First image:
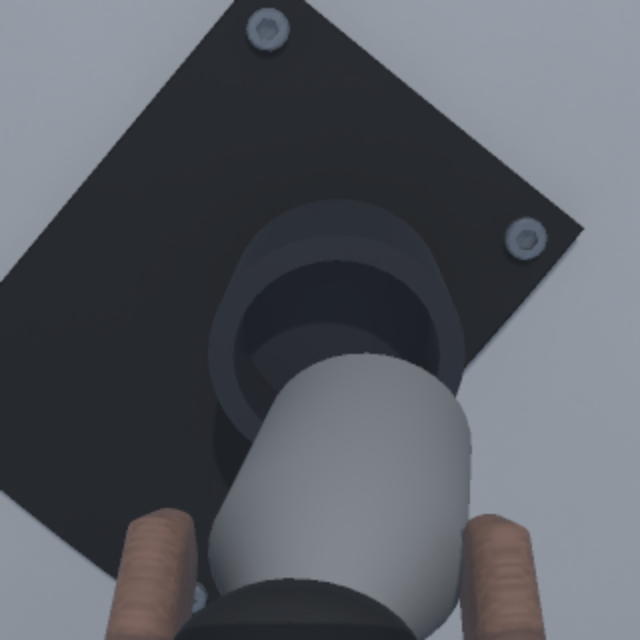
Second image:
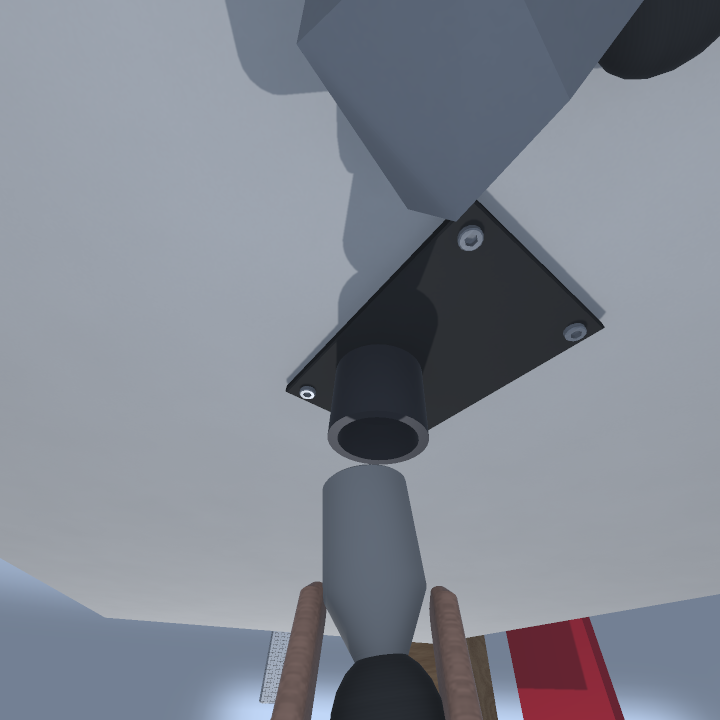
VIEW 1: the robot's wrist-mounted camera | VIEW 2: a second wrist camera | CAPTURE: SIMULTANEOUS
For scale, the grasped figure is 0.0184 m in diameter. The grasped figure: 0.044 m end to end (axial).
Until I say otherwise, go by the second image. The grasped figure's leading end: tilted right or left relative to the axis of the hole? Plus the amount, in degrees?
left, 8°
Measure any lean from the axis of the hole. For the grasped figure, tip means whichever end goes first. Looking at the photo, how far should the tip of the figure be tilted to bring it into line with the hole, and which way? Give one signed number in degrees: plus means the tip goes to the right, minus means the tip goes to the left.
8°
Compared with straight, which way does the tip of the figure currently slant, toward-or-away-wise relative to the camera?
Away from the camera
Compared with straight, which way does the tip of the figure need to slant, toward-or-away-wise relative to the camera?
Toward the camera
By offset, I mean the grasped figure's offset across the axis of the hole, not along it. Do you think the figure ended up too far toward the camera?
Yes
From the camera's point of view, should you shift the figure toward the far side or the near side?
The far side
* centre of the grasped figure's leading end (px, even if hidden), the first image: x=367, y=443
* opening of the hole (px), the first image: x=336, y=358
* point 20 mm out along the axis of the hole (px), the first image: x=335, y=433
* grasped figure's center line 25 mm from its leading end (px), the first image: x=324, y=605
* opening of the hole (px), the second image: x=377, y=440
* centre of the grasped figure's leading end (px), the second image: x=364, y=486
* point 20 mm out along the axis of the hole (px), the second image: x=376, y=522
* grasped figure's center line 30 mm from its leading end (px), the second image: x=382, y=669
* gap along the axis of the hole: 13.6 mm
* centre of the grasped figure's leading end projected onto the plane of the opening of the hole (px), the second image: x=366, y=432
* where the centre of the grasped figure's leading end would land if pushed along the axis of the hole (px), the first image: x=364, y=391
